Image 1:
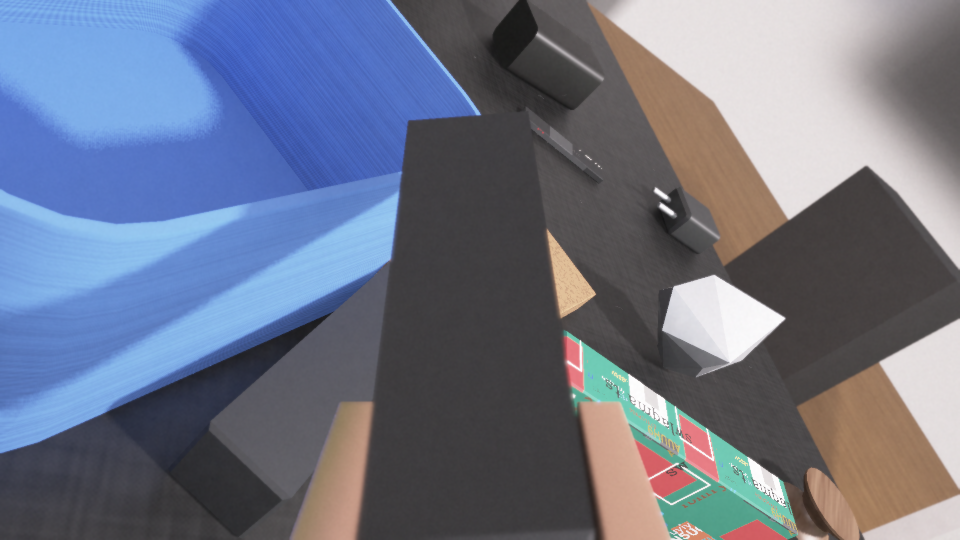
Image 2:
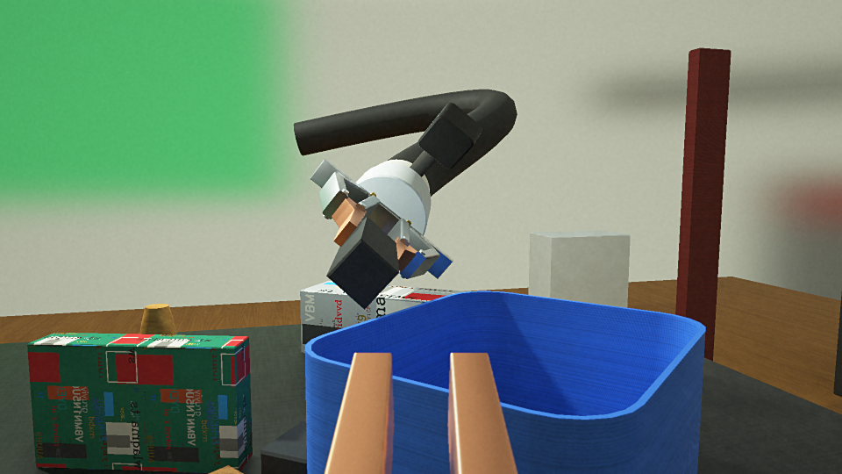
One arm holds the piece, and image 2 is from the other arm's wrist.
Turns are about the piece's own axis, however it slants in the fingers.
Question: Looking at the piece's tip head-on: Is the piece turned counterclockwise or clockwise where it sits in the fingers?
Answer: Clockwise

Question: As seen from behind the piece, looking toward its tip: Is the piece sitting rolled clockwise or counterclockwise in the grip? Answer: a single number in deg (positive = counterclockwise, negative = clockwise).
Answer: 4

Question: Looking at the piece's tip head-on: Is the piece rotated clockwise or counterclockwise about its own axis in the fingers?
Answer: Clockwise
